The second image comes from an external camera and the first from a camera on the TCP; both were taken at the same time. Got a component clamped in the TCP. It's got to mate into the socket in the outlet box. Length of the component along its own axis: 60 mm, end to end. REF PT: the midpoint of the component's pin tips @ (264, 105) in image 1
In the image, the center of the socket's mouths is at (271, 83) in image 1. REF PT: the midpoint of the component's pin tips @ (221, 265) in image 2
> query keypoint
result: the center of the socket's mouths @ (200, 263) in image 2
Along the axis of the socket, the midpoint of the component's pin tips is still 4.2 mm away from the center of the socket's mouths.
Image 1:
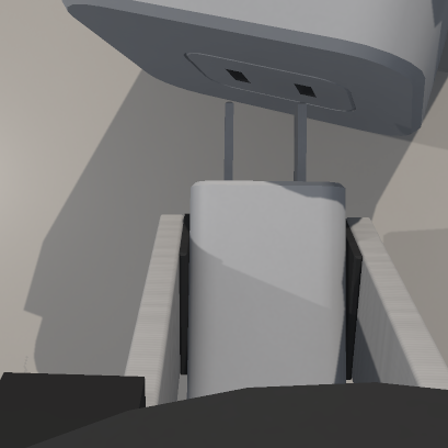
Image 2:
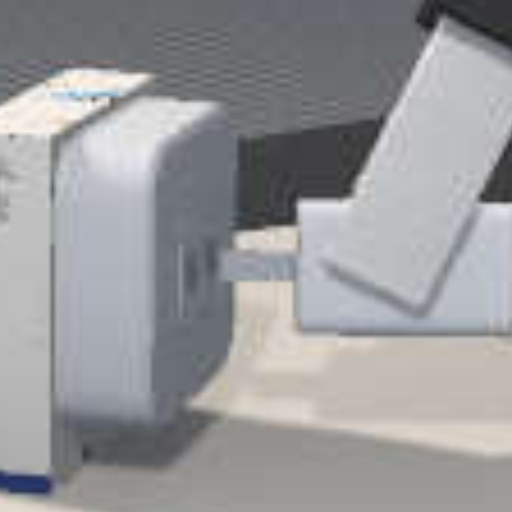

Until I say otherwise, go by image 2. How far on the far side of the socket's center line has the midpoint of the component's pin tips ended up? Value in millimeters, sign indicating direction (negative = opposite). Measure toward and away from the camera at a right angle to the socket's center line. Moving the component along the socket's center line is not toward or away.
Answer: 0
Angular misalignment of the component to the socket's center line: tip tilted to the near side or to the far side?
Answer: Near side
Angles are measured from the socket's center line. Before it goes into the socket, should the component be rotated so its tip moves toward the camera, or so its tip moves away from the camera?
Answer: It should be rotated so its tip moves away from the camera.
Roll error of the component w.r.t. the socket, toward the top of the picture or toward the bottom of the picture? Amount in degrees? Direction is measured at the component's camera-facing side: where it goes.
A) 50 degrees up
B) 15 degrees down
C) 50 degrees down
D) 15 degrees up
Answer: D
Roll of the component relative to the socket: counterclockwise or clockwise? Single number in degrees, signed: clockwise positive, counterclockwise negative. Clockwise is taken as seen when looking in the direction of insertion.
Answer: 15
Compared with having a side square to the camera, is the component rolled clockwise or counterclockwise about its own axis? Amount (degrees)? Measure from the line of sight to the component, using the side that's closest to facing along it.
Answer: Can't tell exactly from this view: probably between 18 degrees clockwise and 14 degrees counterclockwise. A closer look or another angle would help.
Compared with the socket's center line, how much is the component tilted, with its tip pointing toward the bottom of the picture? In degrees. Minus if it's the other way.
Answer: 4
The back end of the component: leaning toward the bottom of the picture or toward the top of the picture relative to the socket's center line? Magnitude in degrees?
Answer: 4 degrees up
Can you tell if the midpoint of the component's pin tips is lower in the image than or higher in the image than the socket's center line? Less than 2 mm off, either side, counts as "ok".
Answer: ok
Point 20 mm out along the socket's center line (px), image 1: (240, 190)
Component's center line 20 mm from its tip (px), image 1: (263, 216)
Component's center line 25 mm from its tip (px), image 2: (345, 267)
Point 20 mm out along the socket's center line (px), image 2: (297, 272)
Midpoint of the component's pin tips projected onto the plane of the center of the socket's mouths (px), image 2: (200, 263)
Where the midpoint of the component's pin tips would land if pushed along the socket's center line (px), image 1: (270, 83)
